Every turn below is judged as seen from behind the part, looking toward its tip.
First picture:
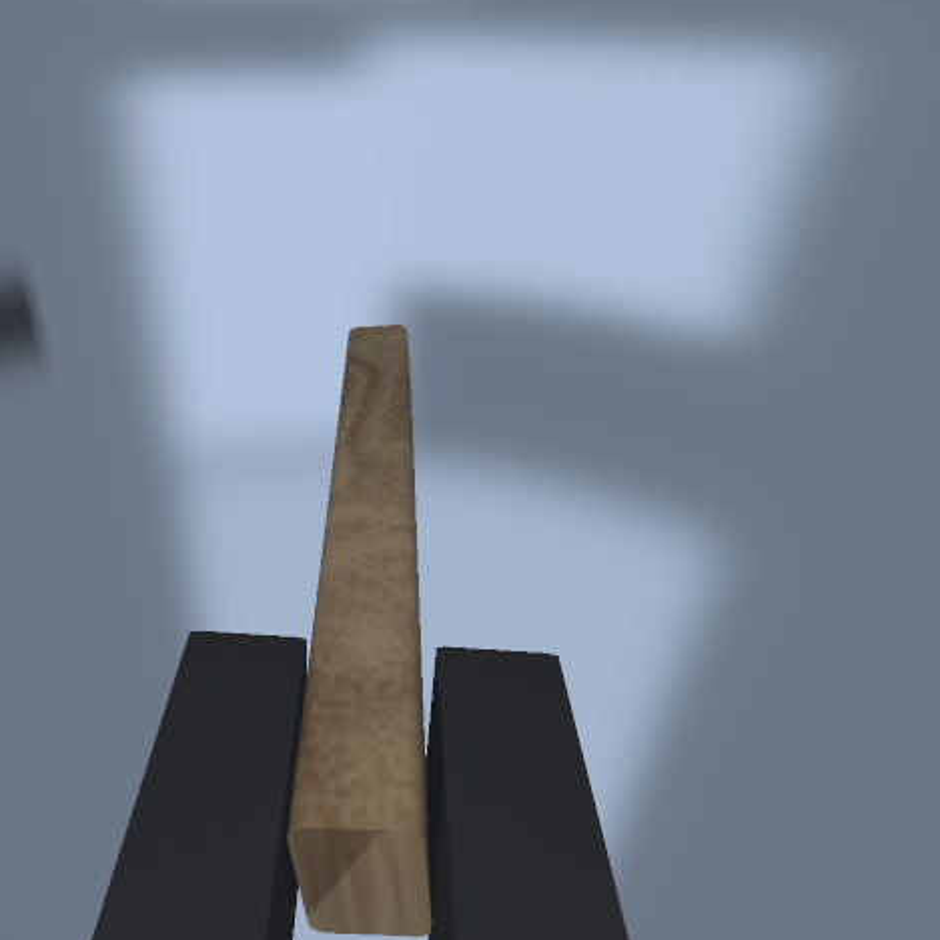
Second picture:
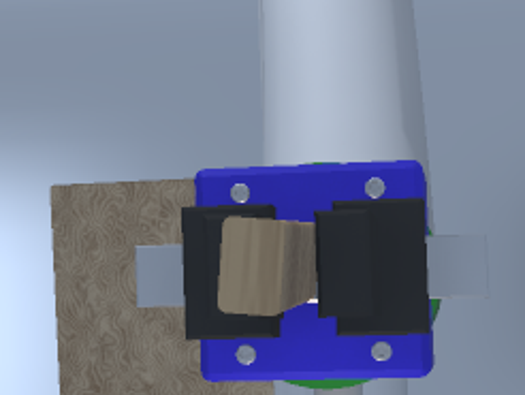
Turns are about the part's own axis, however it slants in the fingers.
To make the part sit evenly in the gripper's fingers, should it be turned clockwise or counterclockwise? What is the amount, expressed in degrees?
6° clockwise
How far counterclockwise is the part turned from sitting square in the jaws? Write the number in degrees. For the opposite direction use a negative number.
6
